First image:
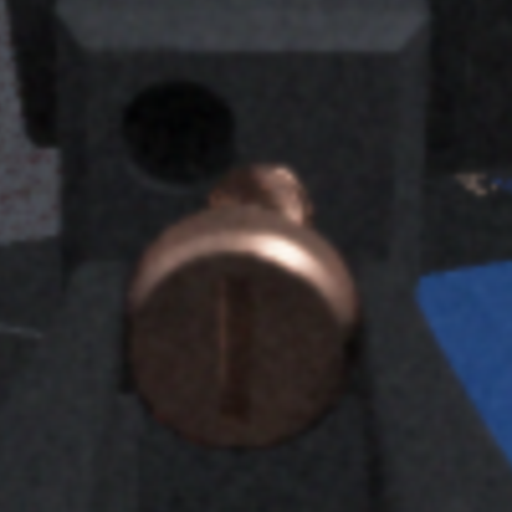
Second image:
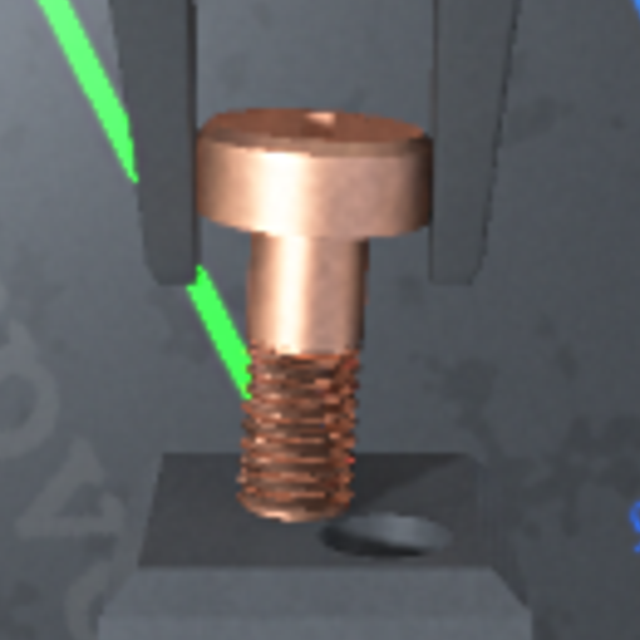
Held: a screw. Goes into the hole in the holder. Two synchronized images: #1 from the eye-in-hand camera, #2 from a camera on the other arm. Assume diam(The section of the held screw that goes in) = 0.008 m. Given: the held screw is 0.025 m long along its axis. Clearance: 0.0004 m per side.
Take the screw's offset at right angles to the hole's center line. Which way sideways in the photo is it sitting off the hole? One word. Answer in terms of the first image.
right
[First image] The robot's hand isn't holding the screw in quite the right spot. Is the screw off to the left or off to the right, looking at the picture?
It's off to the right.
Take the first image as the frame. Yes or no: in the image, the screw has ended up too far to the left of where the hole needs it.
No
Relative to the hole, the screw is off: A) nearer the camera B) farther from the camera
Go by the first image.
B
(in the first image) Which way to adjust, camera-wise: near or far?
Near.
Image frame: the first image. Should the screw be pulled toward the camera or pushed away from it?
pulled
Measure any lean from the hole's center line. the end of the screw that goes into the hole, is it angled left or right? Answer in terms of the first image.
right
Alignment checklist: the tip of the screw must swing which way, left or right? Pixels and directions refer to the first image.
left
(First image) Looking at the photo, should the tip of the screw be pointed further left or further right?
It should be pointed further left.
